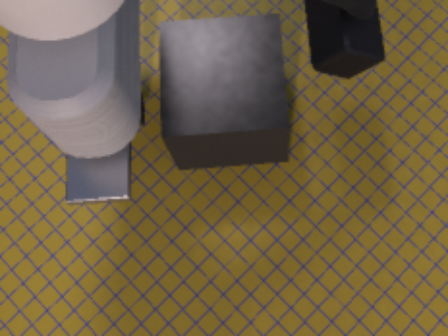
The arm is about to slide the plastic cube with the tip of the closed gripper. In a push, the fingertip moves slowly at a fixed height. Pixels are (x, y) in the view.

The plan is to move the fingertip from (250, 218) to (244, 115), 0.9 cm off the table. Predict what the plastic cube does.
It slides, and turns counterclockwise by about 15° (seen from above).
